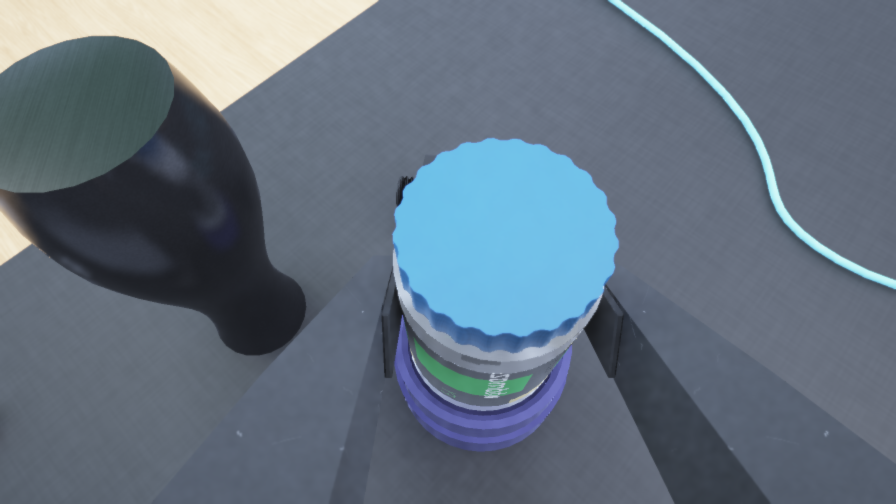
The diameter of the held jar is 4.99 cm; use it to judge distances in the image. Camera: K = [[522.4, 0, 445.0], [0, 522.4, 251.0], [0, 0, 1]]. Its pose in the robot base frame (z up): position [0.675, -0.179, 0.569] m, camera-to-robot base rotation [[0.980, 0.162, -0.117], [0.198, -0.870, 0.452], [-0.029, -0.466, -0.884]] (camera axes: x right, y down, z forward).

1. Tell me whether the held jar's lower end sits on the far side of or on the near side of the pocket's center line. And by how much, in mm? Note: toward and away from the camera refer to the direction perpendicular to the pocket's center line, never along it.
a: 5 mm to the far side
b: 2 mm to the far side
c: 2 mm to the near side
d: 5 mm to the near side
c

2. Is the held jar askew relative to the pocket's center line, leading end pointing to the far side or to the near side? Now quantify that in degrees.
Far side, 1°

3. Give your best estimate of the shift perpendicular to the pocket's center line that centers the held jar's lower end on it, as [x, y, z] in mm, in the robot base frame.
[0.0, 1.6, 0.0]

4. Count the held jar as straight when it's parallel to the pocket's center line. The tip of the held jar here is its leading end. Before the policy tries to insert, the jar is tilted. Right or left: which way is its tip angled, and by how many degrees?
Left, 2 degrees

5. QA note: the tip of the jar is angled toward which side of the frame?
Left

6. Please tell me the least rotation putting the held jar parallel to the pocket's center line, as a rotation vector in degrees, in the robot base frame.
[-1, -2, 0]

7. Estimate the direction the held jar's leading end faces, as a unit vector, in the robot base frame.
[-0.03, 0.02, -1.00]

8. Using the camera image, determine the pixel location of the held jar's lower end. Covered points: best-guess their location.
[481, 337]

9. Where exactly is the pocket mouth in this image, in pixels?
[482, 336]

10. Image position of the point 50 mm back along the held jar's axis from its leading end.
[494, 280]

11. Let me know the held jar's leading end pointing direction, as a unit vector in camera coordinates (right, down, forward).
[0.00, 0.44, 0.90]

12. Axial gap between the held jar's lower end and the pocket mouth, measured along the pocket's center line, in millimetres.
4 mm
